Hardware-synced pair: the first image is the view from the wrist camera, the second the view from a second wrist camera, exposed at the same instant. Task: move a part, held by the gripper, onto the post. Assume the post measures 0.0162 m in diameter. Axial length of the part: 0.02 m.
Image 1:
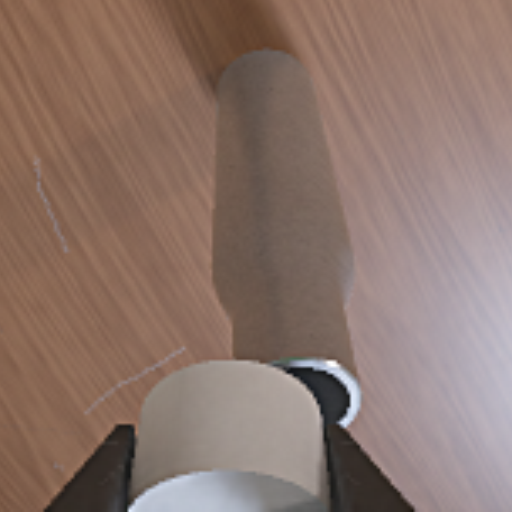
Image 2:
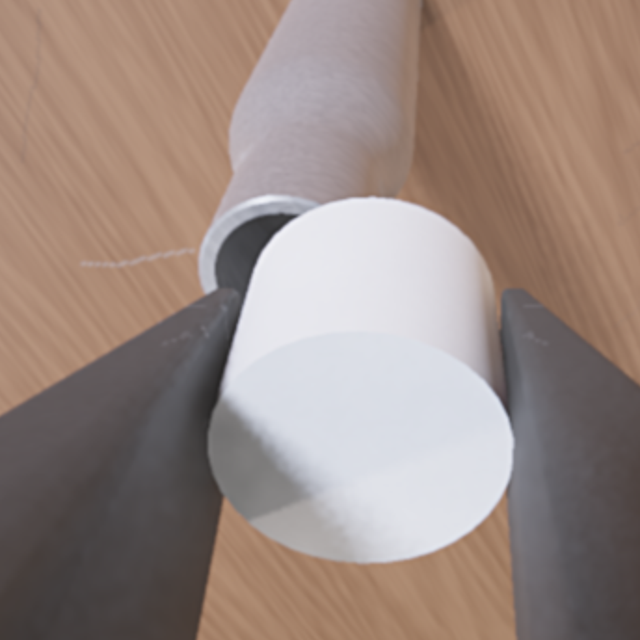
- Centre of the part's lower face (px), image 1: [230, 423]
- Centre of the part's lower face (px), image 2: [373, 306]
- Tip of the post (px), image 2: [286, 277]
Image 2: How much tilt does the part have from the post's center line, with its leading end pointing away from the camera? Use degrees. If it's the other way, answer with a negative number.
-1.2
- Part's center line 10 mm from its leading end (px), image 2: [367, 374]
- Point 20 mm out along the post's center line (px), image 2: [249, 410]
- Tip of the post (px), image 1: [297, 404]
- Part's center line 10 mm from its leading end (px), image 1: [229, 477]
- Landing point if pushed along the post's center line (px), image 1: [230, 402]
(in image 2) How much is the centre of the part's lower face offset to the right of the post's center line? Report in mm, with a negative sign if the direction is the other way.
8.2
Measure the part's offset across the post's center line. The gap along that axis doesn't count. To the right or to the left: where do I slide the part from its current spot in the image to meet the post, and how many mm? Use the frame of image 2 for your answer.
To the left, 8.2 mm
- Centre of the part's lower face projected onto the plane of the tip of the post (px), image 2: [375, 283]
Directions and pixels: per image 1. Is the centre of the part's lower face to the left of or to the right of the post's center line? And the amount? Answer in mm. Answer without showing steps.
Left, 8.2 mm
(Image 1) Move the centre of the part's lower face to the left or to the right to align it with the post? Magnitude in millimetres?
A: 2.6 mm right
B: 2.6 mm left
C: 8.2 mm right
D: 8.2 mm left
C
